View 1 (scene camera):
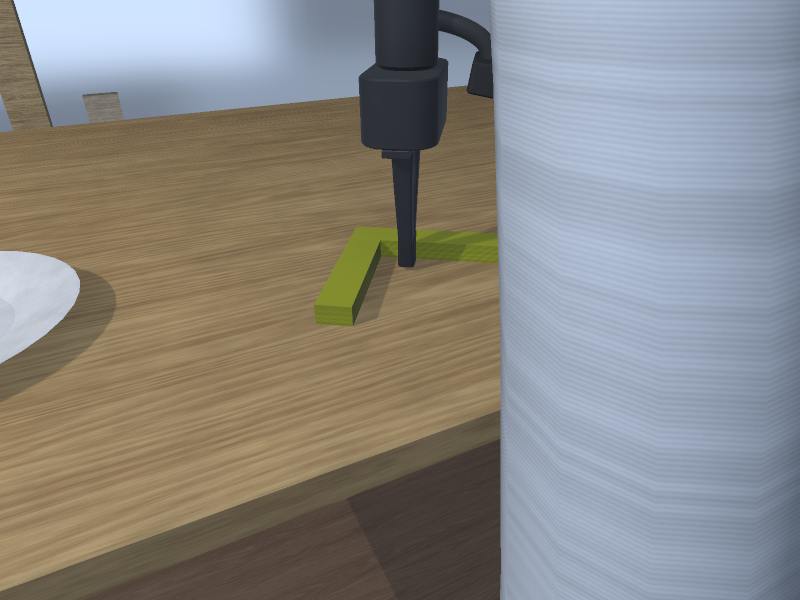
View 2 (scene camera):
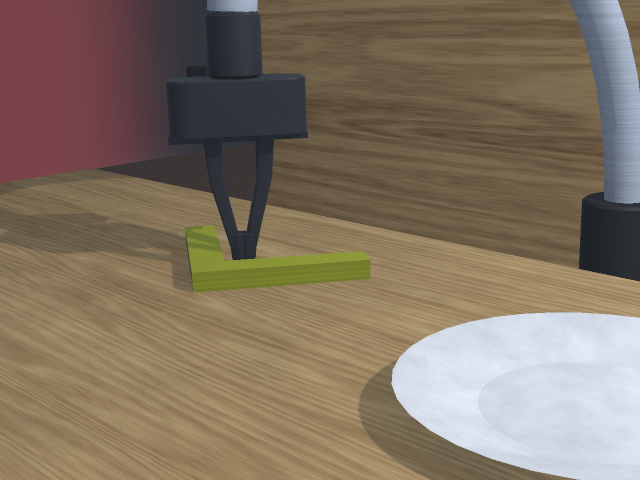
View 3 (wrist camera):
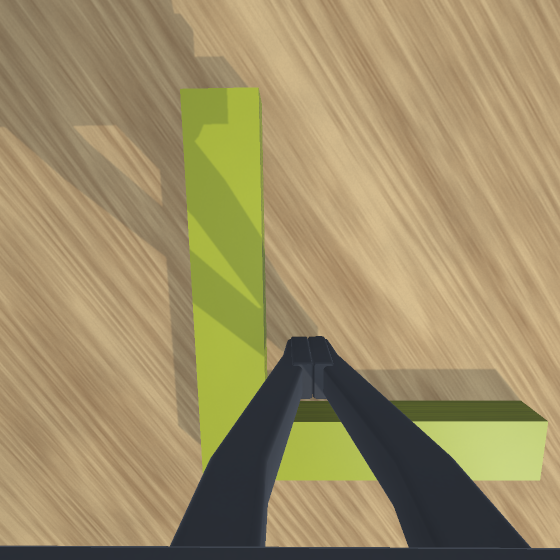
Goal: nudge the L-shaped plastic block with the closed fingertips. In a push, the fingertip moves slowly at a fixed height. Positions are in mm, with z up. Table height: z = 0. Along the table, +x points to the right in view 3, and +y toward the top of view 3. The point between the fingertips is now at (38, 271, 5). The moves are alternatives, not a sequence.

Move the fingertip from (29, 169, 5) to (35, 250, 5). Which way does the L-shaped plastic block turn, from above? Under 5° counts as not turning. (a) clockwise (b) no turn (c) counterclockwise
b

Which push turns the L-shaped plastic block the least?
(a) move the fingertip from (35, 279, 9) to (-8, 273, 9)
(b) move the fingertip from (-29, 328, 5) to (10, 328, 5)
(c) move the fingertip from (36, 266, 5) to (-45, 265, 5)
(c)

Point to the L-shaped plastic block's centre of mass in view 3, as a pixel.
(305, 361)

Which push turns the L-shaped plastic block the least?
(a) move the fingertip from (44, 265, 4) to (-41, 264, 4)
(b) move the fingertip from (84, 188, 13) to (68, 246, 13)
(a)

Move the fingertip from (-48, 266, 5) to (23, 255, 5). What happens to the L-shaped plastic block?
It slides, and turns counterclockwise by about 5° (seen from above).

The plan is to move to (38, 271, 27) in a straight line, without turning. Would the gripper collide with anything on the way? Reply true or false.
false

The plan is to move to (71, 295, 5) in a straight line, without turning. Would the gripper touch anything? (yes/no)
no

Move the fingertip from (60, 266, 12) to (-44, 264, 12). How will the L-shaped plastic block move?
It slides along with almost no turn.

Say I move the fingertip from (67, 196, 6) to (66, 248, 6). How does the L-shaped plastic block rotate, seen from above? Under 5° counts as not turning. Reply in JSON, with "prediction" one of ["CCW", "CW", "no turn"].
{"prediction": "CCW"}

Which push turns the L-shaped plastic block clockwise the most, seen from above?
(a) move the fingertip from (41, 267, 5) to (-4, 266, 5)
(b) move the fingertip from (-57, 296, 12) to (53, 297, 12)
(b)

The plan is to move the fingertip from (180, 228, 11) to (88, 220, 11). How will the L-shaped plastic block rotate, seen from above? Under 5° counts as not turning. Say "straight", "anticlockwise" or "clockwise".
clockwise

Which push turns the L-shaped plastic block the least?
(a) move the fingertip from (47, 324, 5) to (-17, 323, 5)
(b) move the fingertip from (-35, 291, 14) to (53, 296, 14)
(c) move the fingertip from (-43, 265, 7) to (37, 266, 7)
(c)

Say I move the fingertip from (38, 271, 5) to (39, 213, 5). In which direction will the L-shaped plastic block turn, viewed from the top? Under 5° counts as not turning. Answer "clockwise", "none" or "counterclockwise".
none
